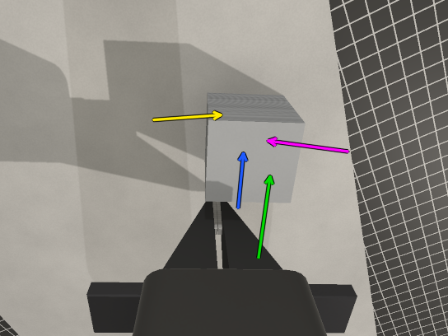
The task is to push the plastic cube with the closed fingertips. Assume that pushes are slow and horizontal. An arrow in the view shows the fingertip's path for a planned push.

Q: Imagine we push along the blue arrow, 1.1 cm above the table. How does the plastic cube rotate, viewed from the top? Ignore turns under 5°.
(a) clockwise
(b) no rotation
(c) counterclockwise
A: b
